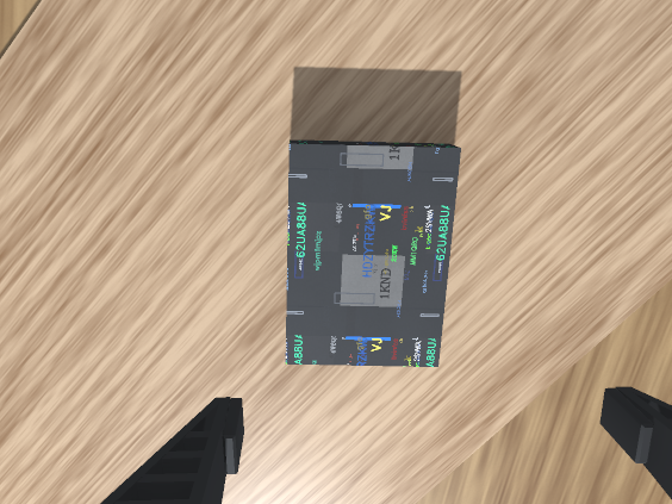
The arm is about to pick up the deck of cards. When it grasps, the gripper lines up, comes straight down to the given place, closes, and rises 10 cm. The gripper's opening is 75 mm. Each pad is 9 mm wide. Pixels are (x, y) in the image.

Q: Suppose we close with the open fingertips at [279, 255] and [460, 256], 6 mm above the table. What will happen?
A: It's held firmly, and lifts cleanly.
